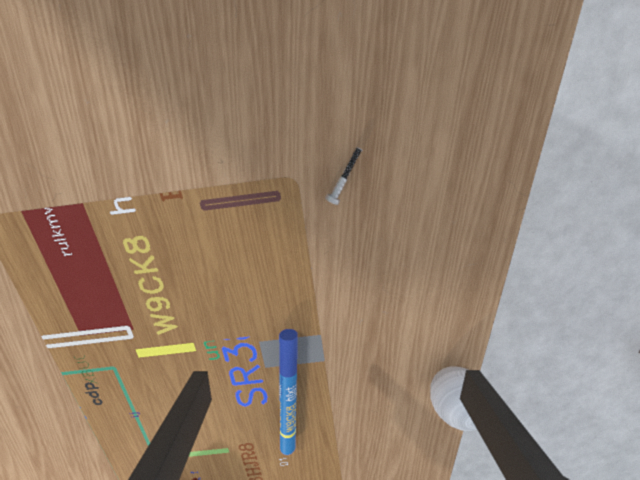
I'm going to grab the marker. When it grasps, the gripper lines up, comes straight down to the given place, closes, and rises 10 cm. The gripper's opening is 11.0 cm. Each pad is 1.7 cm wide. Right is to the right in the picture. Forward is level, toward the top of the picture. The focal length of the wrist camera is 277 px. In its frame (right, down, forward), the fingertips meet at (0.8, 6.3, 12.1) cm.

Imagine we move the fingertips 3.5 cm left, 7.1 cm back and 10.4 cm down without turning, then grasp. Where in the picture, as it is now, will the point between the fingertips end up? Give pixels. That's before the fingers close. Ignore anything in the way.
(286, 351)

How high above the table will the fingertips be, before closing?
1.5 cm

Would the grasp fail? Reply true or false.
true
